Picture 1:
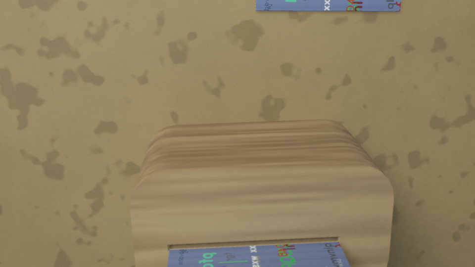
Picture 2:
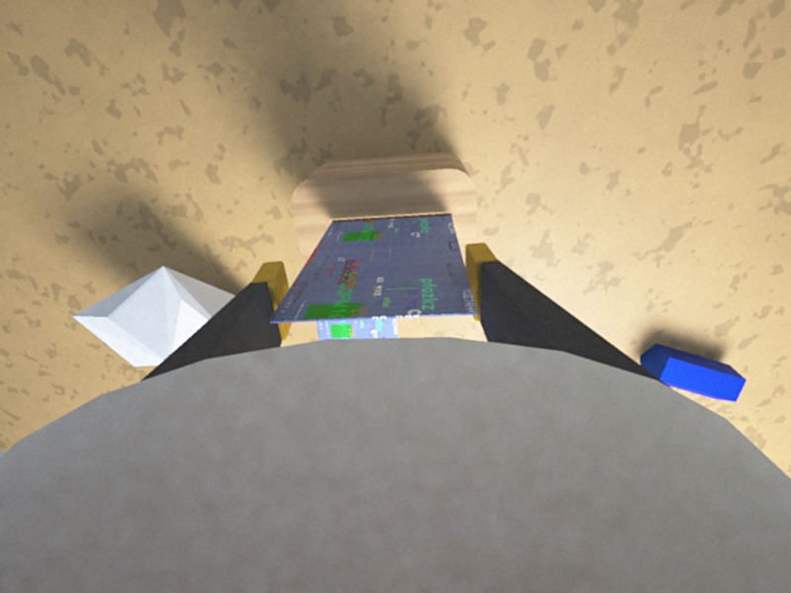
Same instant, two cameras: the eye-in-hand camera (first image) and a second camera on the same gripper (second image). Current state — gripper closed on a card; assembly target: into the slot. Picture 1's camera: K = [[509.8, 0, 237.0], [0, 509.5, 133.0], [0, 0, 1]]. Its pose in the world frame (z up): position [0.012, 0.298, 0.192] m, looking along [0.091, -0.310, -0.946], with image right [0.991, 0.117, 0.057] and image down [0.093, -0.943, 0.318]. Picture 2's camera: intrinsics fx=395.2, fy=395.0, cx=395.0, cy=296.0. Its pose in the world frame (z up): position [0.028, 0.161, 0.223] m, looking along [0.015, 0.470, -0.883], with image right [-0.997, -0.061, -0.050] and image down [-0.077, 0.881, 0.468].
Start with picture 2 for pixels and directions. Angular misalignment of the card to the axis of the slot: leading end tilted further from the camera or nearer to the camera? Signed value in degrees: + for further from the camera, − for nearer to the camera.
0
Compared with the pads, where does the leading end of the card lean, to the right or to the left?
right
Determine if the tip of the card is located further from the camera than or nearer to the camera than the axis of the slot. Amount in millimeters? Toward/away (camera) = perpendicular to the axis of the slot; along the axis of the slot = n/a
0.0 mm
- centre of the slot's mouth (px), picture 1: [254, 244]
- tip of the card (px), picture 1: [254, 246]
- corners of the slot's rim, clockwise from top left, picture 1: [172, 246], [335, 238], [335, 242], [172, 250]
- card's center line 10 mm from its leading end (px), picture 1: [257, 264]
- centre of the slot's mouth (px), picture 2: [390, 218]
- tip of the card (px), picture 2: [390, 219]
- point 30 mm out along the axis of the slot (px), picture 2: [385, 241]
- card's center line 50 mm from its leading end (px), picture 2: [382, 263]
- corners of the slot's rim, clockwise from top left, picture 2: [333, 220], [449, 213], [449, 216], [333, 223]
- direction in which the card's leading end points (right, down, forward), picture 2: [0.05, -0.47, 0.88]
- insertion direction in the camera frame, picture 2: [0.05, -0.47, 0.88]
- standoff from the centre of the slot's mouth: 1.6 mm
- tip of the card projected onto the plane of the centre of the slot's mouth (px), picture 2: [391, 218]
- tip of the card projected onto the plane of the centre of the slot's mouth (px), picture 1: [254, 244]
